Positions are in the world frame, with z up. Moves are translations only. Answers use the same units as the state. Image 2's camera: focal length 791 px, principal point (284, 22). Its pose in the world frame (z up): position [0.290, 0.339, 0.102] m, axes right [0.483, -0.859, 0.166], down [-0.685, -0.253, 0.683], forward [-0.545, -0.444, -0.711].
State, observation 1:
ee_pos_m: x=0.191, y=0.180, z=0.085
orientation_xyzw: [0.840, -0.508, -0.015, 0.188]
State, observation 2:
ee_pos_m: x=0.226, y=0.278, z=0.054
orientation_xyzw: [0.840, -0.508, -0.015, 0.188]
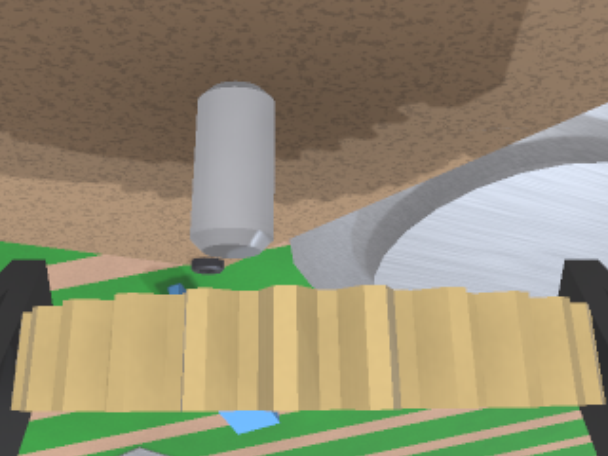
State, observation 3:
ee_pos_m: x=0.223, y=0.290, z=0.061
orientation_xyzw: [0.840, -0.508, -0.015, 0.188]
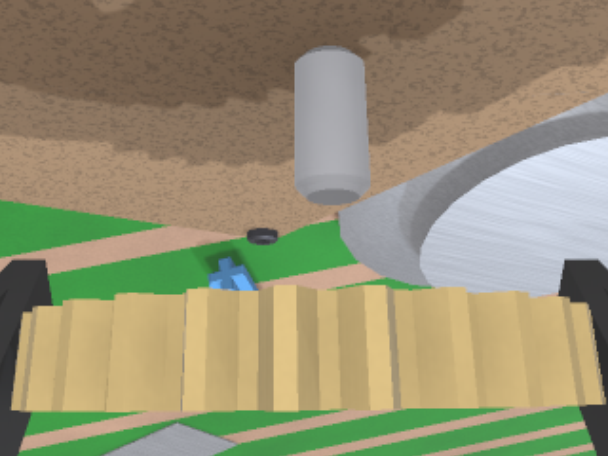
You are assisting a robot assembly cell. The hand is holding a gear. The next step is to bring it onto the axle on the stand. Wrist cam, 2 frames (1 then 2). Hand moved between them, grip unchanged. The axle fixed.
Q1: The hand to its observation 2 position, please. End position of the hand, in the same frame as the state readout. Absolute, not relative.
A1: x=0.226, y=0.278, z=0.054
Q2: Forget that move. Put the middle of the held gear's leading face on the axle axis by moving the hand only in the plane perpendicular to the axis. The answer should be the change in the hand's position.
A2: x=0.001, y=-0.004, z=0.000
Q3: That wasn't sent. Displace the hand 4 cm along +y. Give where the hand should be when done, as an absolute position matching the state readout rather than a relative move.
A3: x=0.223, y=0.330, z=0.061
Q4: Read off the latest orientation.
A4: [0.840, -0.508, -0.015, 0.188]
